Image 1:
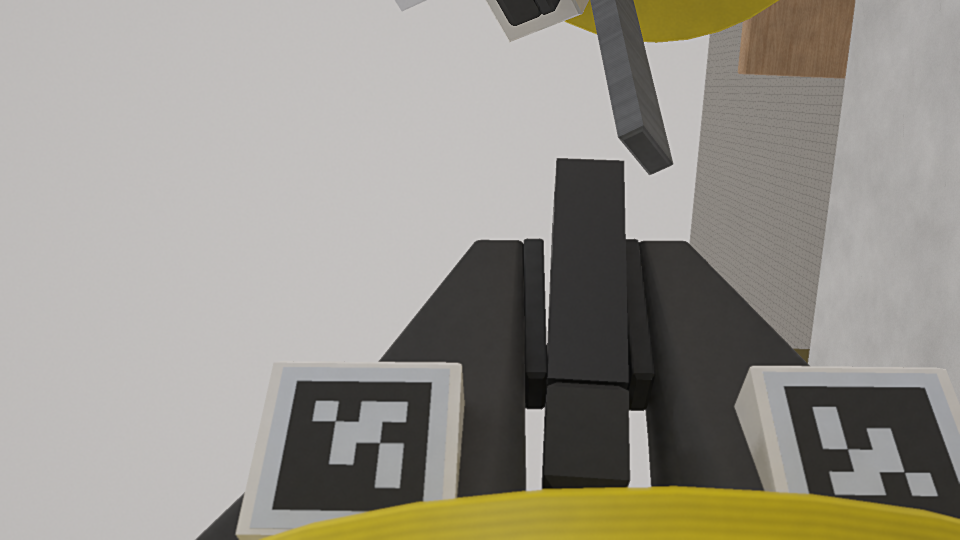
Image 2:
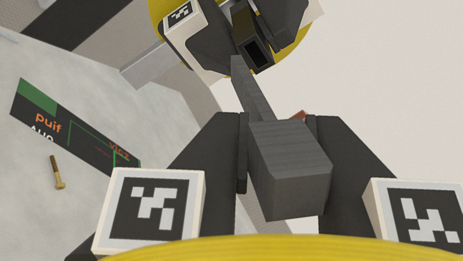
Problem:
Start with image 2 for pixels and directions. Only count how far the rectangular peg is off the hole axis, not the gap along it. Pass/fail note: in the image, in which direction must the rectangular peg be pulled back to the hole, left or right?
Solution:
Right
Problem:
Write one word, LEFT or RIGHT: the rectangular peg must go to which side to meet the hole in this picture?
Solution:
RIGHT
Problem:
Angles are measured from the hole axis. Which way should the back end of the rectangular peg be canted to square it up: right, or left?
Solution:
It should be canted left.
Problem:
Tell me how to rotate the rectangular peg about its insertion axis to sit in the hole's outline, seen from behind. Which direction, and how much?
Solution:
Counterclockwise, 33 degrees
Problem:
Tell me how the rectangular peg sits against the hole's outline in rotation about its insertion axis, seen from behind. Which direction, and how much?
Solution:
Clockwise, 33 degrees
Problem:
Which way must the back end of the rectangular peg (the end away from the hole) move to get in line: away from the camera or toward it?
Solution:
Away from the camera
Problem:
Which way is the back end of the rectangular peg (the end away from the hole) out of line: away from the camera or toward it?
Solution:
Toward it
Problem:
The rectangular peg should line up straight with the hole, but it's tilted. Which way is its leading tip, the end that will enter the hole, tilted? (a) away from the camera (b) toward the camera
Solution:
a
